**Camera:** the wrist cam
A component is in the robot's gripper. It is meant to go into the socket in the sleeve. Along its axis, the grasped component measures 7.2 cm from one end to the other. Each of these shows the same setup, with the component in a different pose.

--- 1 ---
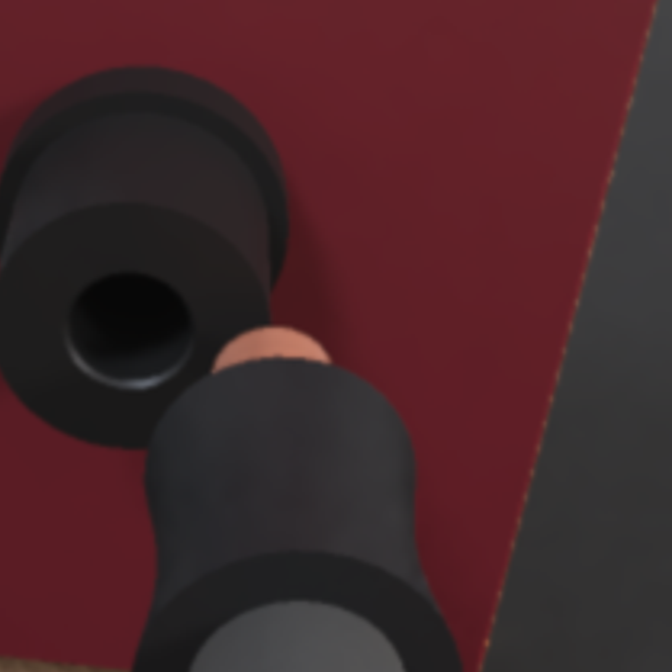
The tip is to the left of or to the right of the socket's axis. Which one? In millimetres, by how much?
12.1 mm right
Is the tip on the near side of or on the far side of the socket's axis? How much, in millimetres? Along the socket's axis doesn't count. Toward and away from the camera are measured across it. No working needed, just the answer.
0.6 mm to the far side
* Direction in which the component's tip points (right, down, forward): [0.00, -0.42, 0.91]

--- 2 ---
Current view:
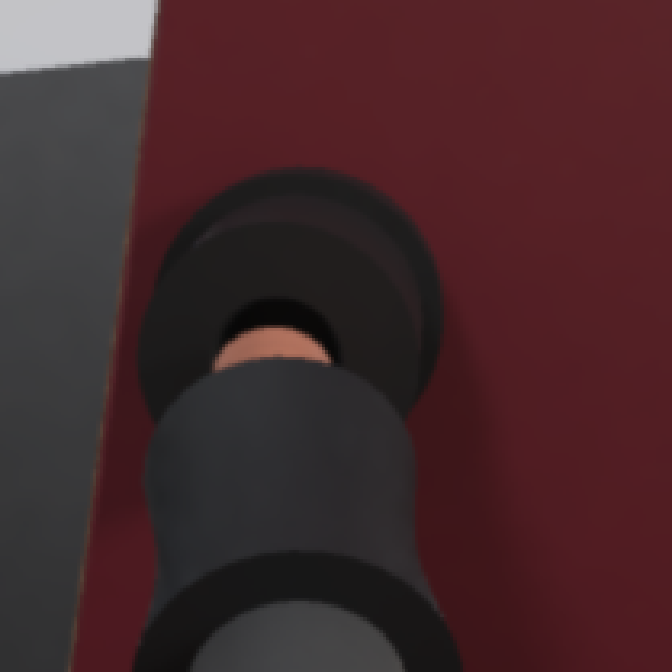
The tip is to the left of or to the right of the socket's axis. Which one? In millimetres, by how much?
0.0 mm
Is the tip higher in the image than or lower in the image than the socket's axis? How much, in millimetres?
0.0 mm
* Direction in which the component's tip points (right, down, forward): [0.00, -0.42, 0.91]

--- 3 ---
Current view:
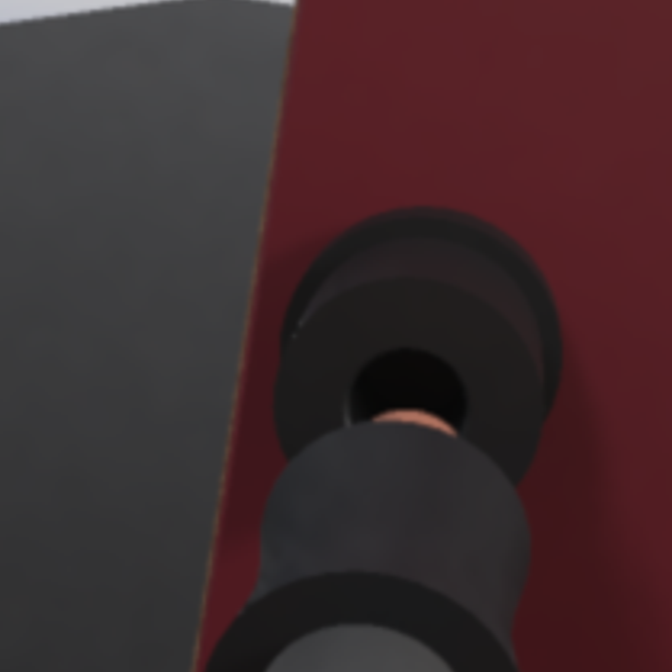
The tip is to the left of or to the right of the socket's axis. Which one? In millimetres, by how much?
1.2 mm right
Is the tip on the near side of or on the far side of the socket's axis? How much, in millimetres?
1.4 mm to the far side
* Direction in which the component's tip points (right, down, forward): [0.17, -0.30, 0.94]

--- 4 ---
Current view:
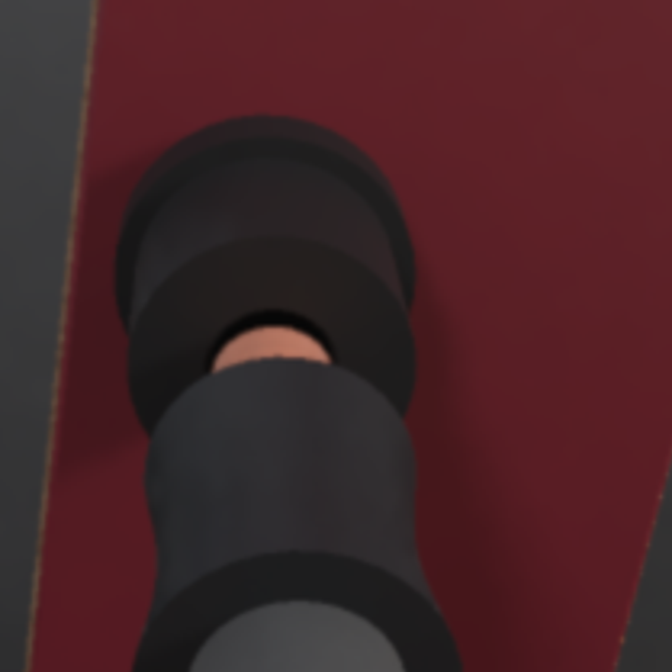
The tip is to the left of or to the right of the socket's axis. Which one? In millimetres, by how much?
0.0 mm
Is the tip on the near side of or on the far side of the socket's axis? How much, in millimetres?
0.0 mm
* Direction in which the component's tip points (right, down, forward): [0.00, -0.42, 0.91]

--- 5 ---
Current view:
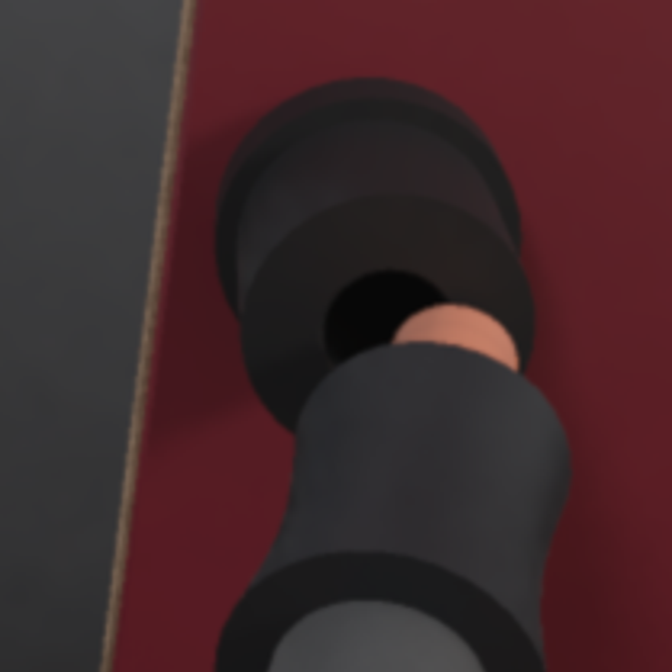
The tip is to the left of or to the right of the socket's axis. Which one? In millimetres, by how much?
5.0 mm right
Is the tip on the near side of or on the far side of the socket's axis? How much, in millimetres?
2.5 mm to the far side
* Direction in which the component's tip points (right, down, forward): [0.23, -0.46, 0.86]

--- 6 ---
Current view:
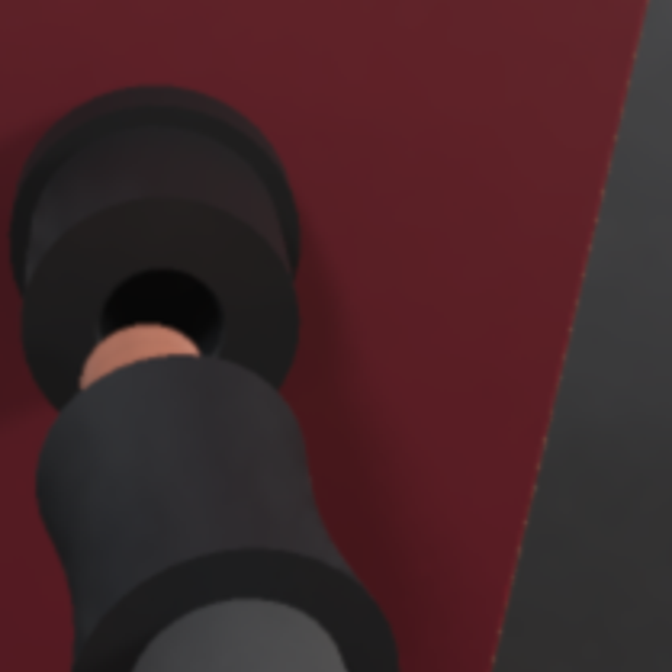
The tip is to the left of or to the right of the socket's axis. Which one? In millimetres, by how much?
1.9 mm left
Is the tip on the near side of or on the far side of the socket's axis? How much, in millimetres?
0.3 mm to the far side
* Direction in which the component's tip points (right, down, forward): [-0.16, -0.42, 0.89]

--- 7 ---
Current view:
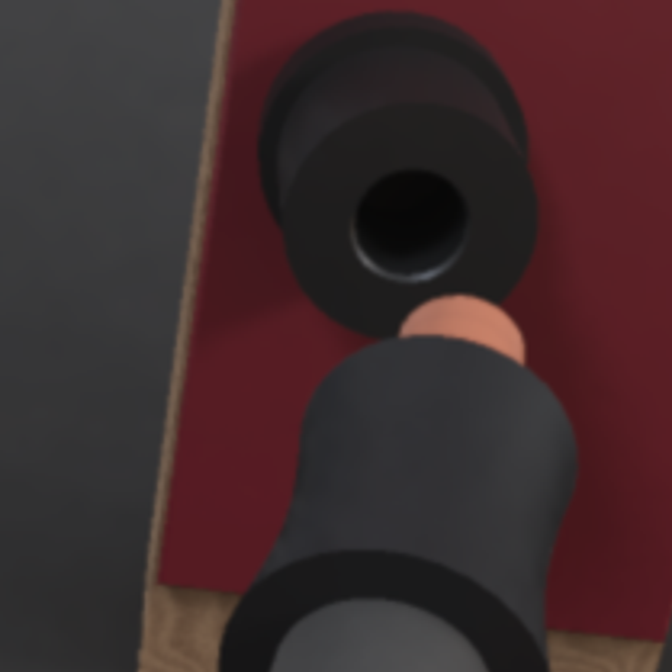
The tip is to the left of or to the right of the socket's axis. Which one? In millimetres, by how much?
1.8 mm right
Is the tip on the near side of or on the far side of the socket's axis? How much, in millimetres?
0.7 mm to the far side
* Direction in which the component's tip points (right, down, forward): [0.23, -0.47, 0.85]

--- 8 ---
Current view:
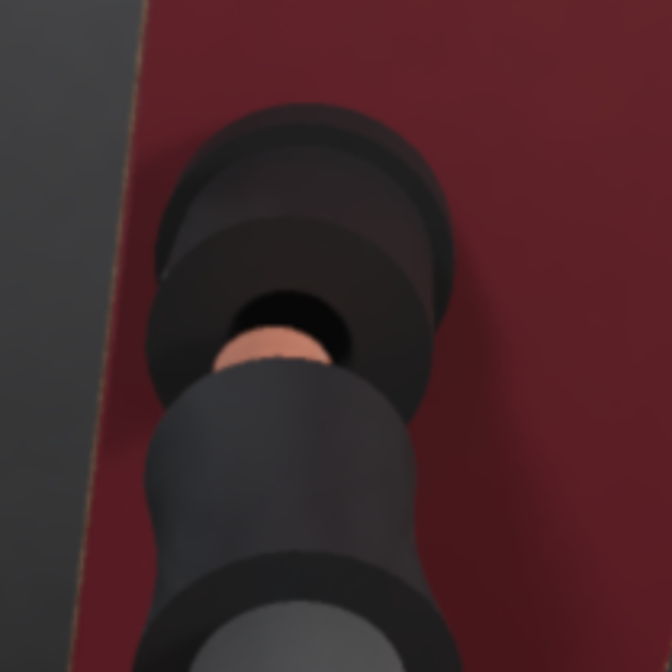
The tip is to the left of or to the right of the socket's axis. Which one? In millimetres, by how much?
1.0 mm left
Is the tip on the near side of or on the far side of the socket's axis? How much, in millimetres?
1.2 mm to the far side
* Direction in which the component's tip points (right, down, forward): [0.00, -0.42, 0.91]
